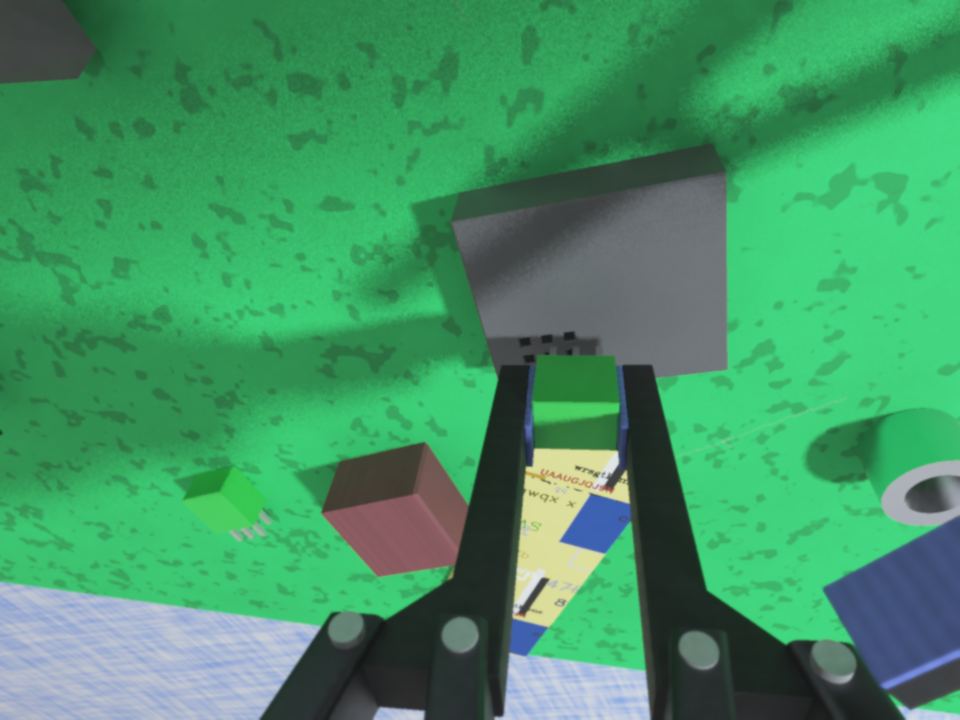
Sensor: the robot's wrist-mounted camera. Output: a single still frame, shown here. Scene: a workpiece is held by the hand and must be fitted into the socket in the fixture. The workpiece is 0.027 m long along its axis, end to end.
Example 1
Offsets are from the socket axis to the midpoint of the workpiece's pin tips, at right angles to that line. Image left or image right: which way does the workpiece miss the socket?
Image right

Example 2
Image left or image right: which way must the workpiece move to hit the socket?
Image left

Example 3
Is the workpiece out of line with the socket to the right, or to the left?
right

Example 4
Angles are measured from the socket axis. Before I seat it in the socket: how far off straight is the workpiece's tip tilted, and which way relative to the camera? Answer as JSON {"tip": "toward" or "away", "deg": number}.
{"tip": "away", "deg": 10}

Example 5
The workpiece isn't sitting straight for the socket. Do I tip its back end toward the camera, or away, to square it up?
Away

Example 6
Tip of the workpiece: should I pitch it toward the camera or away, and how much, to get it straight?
Toward, 10°

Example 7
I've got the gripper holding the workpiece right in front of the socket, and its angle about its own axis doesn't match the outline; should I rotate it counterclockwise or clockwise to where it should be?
Rotate it 8° counterclockwise.

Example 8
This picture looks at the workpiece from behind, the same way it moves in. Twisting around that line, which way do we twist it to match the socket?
Counterclockwise.

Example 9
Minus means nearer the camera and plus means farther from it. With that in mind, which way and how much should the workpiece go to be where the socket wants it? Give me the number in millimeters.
-1 mm

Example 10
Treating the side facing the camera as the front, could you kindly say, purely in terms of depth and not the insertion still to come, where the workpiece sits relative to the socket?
Behind it
